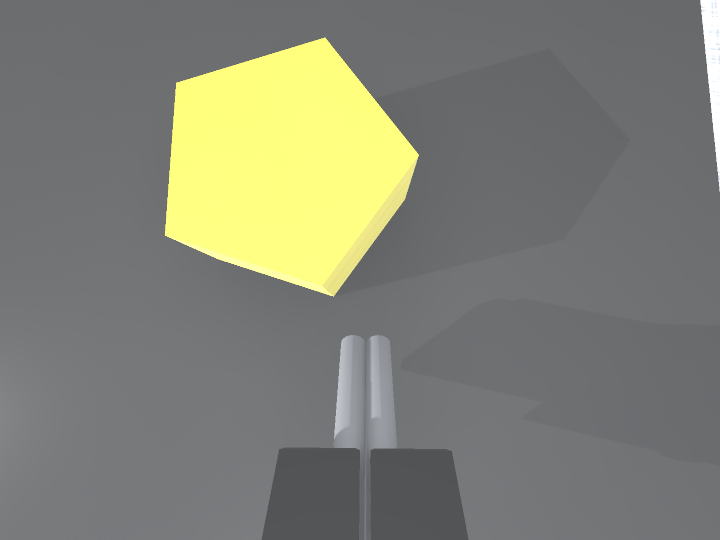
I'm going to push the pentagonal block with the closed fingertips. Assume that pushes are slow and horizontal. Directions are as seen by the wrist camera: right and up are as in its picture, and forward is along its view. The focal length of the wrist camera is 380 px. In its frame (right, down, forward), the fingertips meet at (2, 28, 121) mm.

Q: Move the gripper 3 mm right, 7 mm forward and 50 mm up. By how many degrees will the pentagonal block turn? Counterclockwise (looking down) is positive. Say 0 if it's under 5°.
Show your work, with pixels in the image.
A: The push goes from (365, 357) to (375, 204).
In the image, it goes mostly up.
The center of mass is at (293, 181). Projected to the push's height, it's at (296, 185).
The push's line passes right of the center of mass.
Pushing up, right of the center of mass, turns it counterclockwise.
Answer: 20
